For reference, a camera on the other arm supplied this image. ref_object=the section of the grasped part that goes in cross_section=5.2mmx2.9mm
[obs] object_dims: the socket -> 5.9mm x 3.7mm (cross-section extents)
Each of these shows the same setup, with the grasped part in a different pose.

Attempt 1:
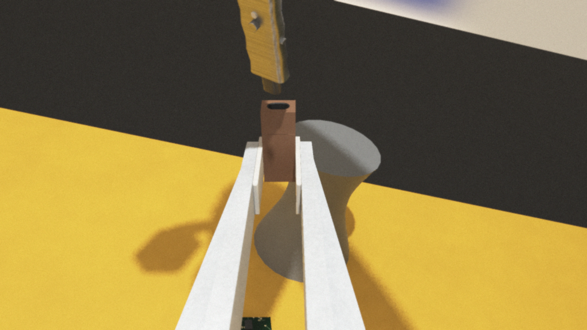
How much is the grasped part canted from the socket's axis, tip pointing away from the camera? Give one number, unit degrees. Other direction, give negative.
20
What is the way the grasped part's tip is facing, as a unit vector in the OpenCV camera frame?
[0.07, 0.56, 0.83]
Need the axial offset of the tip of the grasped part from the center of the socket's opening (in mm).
6 mm

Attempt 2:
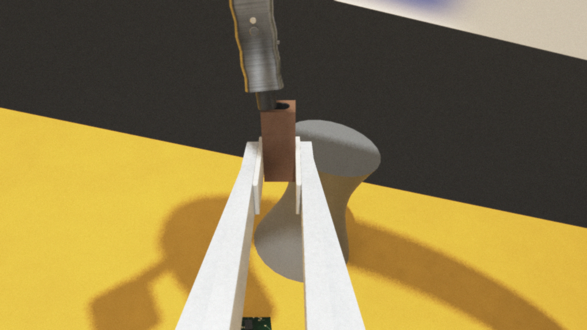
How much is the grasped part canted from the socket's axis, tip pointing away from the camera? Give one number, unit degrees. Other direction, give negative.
0
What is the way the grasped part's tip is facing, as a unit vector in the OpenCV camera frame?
[0.10, 0.81, 0.57]
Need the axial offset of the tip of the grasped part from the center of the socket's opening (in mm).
0 mm

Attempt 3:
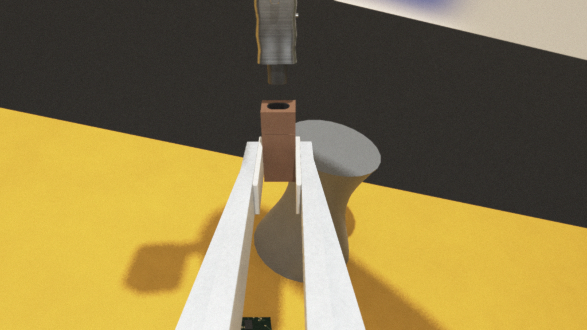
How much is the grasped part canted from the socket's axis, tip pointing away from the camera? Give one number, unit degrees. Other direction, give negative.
0
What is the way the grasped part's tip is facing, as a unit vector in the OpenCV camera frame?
[0.00, 0.81, 0.58]
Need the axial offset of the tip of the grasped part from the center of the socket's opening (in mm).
7 mm
